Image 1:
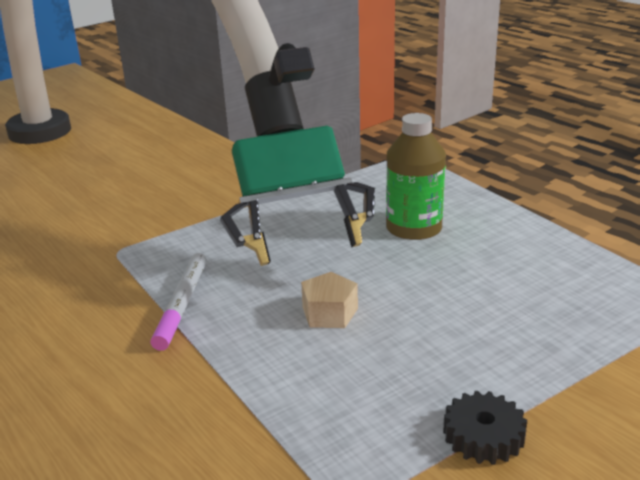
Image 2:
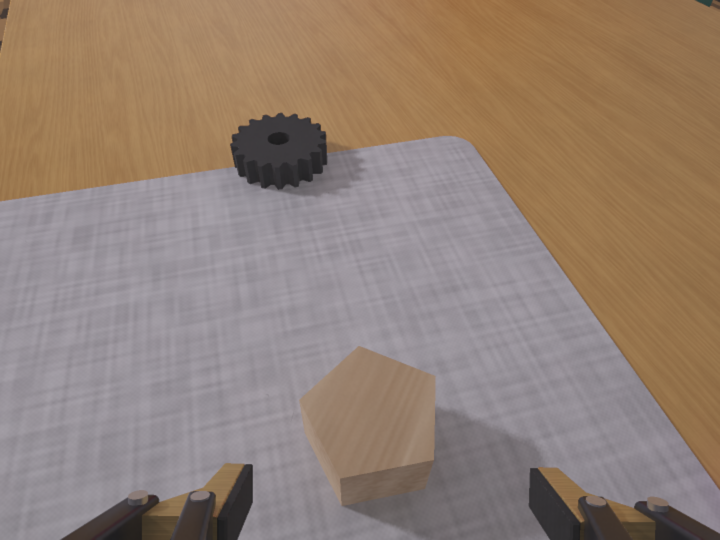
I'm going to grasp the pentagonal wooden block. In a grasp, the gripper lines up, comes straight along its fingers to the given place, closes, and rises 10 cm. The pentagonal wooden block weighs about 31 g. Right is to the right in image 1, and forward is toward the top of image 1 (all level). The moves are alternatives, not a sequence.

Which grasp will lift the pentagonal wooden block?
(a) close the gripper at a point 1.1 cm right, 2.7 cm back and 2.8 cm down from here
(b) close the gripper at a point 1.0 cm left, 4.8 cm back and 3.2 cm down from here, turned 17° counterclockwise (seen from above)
(a)

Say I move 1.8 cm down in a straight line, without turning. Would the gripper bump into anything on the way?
No

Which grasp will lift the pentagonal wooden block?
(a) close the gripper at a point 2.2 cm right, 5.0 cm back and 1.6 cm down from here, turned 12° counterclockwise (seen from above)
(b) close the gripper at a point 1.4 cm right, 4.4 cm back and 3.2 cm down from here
(b)

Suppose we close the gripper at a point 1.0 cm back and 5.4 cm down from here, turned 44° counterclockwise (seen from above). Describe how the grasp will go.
A finger hits the table on the way in.

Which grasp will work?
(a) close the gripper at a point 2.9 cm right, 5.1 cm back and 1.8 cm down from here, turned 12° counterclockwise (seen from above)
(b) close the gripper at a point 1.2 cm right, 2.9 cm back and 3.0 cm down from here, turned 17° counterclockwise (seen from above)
(b)
